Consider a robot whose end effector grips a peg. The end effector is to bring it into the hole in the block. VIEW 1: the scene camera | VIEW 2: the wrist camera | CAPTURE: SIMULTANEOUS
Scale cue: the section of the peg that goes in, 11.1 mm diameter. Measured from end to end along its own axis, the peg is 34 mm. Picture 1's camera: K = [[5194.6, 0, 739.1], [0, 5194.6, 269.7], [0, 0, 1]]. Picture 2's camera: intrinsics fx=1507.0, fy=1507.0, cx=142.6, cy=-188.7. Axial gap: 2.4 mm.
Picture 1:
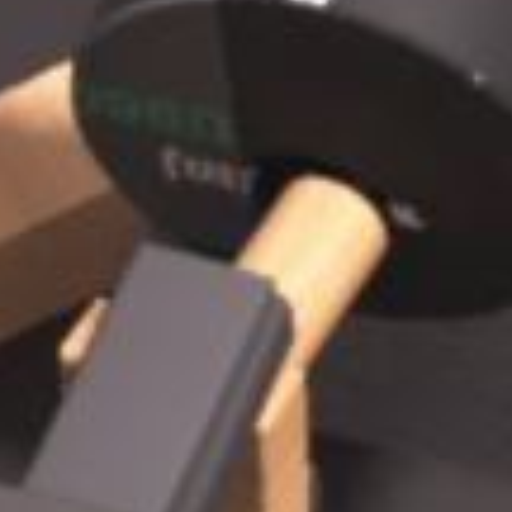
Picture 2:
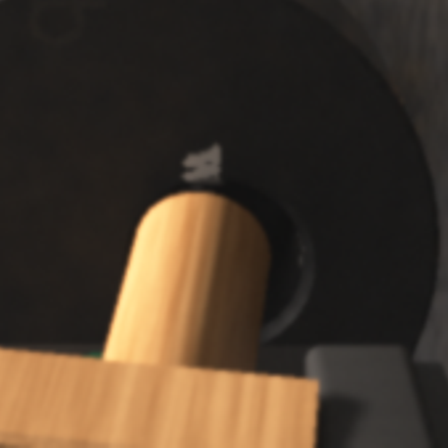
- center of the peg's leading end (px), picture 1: [333, 222]
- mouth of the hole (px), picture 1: [316, 205]
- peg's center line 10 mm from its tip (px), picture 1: [286, 291]
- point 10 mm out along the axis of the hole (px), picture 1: [285, 288]
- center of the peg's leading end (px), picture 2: [202, 250]
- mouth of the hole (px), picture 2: [218, 265]
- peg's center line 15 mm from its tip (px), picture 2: [177, 374]
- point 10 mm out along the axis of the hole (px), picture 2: [224, 327]
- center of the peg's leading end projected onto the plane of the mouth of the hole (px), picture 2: [201, 237]
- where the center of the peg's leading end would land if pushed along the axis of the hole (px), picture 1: [341, 202]
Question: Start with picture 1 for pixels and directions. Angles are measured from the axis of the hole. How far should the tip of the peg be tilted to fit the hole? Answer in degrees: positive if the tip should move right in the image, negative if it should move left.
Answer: -10.8°
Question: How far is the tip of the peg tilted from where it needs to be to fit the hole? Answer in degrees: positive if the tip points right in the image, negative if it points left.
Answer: +10.8°
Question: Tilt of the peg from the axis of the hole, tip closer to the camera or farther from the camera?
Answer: farther
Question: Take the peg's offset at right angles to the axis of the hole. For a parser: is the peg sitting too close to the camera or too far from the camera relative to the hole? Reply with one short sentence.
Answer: It is too close to the camera.
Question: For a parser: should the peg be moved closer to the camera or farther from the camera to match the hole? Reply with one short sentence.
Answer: It should be moved farther from the camera.
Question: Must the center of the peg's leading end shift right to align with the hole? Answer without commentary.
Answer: no
